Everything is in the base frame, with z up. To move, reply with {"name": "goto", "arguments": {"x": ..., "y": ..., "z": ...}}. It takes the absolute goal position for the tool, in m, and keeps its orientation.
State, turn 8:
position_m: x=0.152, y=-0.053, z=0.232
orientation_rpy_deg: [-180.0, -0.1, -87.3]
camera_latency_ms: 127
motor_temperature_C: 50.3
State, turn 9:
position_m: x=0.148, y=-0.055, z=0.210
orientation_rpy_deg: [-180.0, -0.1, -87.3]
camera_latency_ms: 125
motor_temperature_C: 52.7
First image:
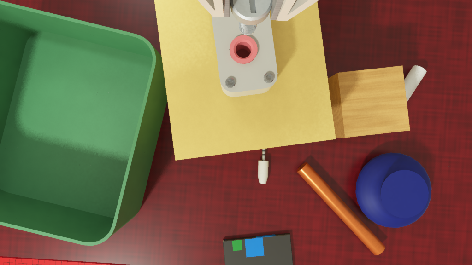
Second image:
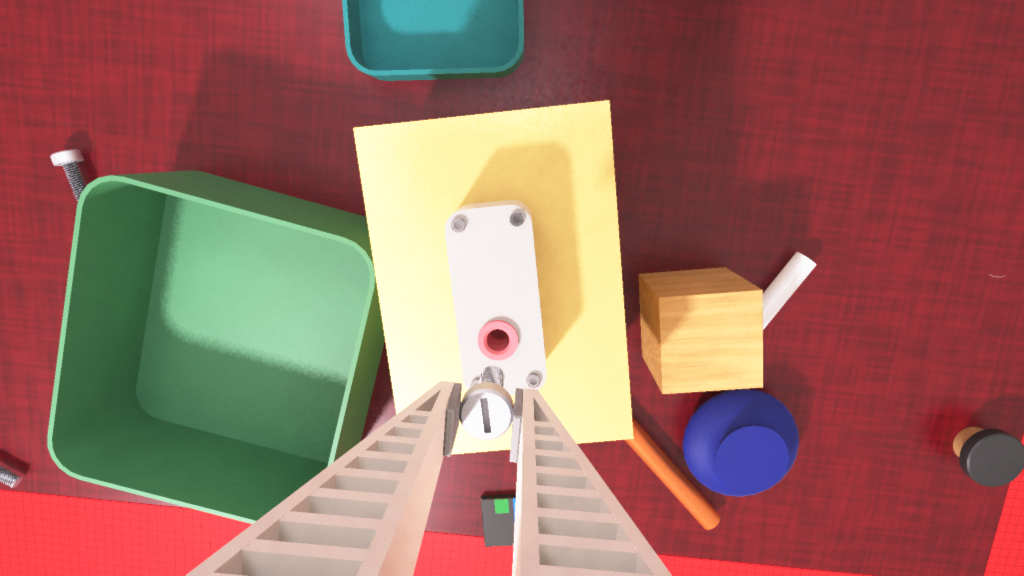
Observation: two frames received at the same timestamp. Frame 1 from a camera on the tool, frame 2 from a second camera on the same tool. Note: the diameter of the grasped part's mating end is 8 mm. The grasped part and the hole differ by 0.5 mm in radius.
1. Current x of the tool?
0.148
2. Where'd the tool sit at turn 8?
x=0.152, y=-0.053, z=0.232
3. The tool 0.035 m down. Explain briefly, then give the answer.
Now at x=0.148, y=-0.055, z=0.210
Move by x=0.000, y=0.000, z=-0.035
x: 0.148 + 0.000 = 0.148
y: -0.055 + 0.000 = -0.055
z: 0.210 - 0.035 = 0.175
Final answer: {"name": "goto", "arguments": {"x": 0.148, "y": -0.055, "z": 0.175}}
